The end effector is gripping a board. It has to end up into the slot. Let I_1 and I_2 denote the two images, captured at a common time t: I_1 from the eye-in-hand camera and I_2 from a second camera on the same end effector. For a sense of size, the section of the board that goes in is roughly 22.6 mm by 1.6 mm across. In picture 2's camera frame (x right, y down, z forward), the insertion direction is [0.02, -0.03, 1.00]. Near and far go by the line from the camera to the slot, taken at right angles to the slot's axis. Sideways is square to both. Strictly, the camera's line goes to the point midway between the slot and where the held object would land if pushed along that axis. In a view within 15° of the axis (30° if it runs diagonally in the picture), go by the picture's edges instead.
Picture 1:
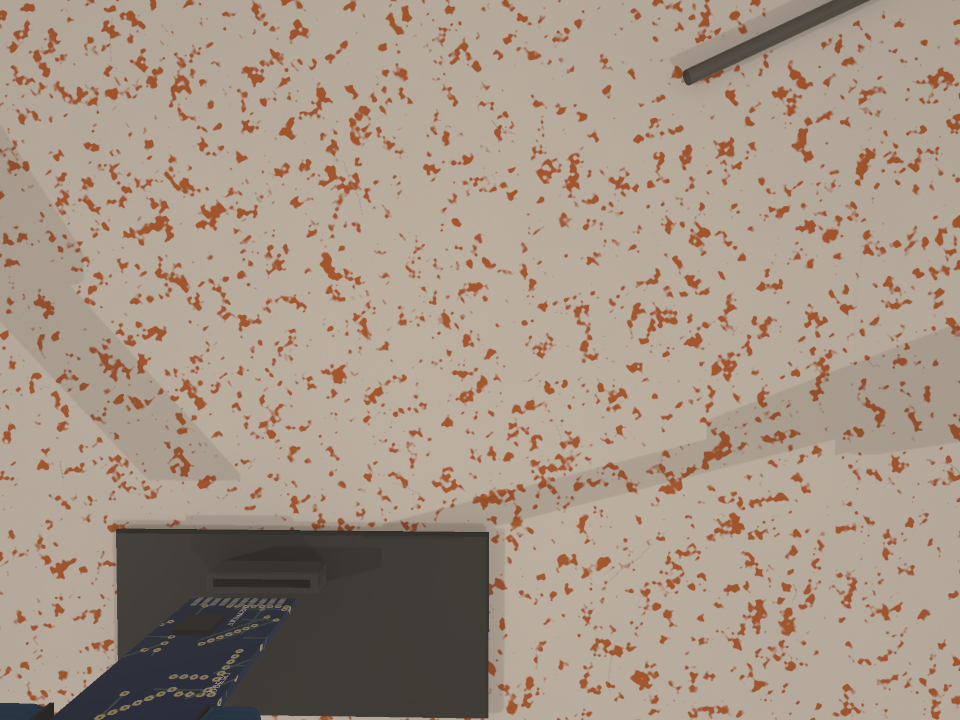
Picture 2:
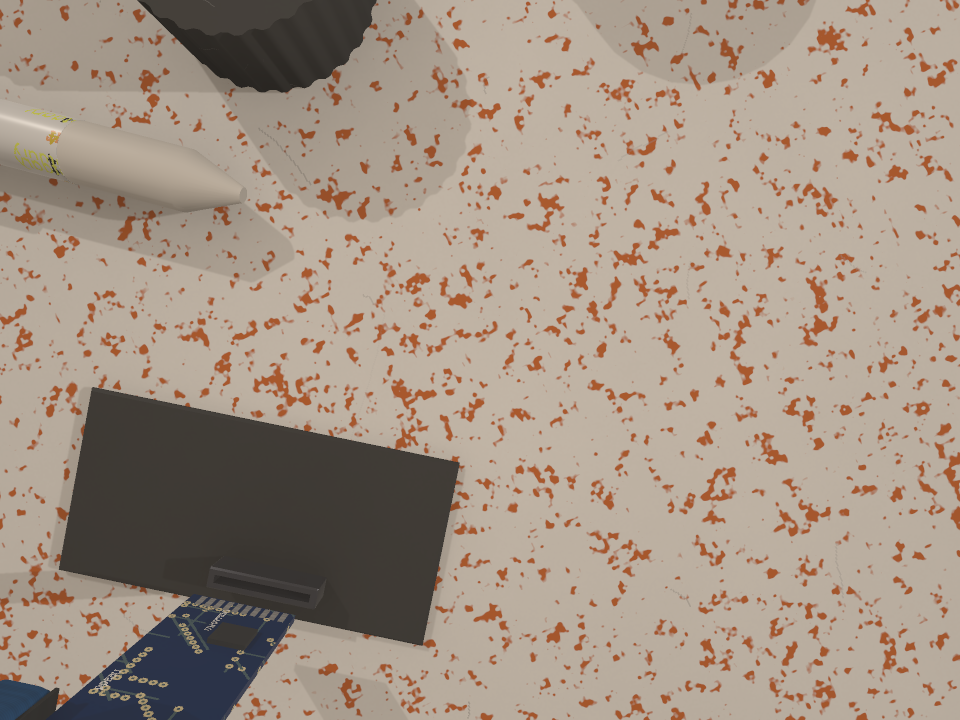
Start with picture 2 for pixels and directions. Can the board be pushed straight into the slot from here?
Yes. It's lined up and straight, so slide it straight in.
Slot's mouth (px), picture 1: (261, 583)
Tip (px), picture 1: (244, 601)
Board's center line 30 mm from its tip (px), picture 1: (166, 683)
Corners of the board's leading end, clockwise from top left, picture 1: (193, 596), (296, 597), (296, 605), (193, 604)
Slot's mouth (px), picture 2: (261, 588)
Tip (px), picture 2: (244, 607)
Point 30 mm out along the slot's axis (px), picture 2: (195, 660)
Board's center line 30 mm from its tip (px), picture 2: (165, 692)
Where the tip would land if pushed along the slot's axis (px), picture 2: (261, 589)
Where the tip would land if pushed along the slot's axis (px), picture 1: (262, 582)
